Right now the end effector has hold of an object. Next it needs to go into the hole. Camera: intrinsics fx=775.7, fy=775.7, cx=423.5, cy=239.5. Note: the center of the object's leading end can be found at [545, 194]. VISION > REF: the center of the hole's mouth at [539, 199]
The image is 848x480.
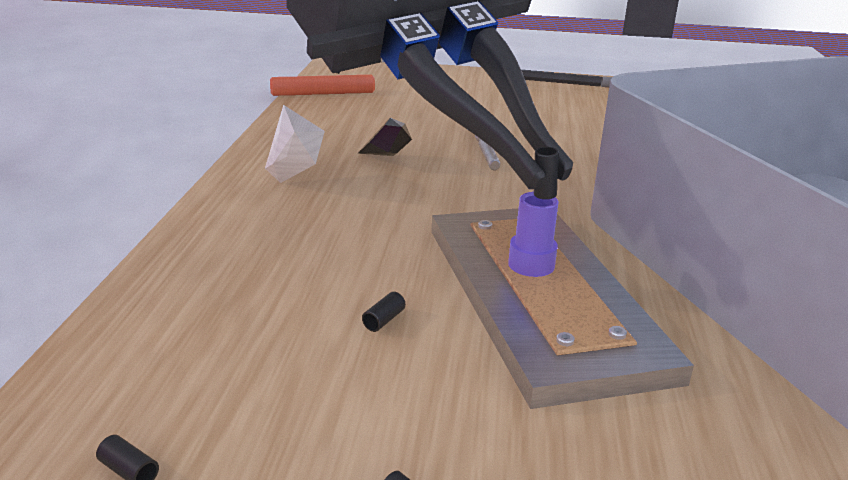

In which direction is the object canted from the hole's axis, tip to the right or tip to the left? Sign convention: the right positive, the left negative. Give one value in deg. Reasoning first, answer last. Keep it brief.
Tip at [545, 194]
10 mm back along its center line: [546, 171]
If it were straight, that would be at [548, 170]
The difference has a component of 1.9 px to the left
At about 2.61 px/mm, that's 1.9 / 2.61 = 0.7 mm
Its back end leans asin(0.7 / 10) = 4° that way, so its tip points to the right
Answer: 4
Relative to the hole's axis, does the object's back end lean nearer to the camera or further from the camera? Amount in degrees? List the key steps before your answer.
If it were straight, the object would be seen about 66° from end-on
It's seen about 63° from end-on
Its back end leans 66 - 63 = 3° nearer to the camera, so its tip points further from the camera
Answer: Nearer, 3°
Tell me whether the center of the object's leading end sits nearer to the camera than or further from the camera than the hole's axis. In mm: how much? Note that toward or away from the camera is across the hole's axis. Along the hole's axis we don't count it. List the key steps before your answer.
Tip at [545, 194], hole at [539, 199]
Gap along the axis ≈ 9.0 mm
Pushed straight in, it lands at [542, 214]
Its miss has a component of 14.9 px nearer to the camera
Scale that way ≈ 1.04 px/mm
Offset = 14.9 / 1.04 = 14.3 mm
Answer: Nearer, 14.3 mm
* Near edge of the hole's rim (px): [538, 205]
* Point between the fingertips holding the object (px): [553, 178]
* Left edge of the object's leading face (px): [533, 193]
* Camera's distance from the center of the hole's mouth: 32.7 cm
